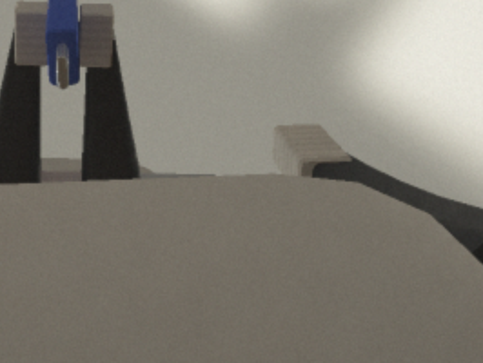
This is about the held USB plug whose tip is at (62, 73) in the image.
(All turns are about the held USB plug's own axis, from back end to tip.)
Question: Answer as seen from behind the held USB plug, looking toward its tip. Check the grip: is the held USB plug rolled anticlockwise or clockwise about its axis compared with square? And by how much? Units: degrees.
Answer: Clockwise, 5°
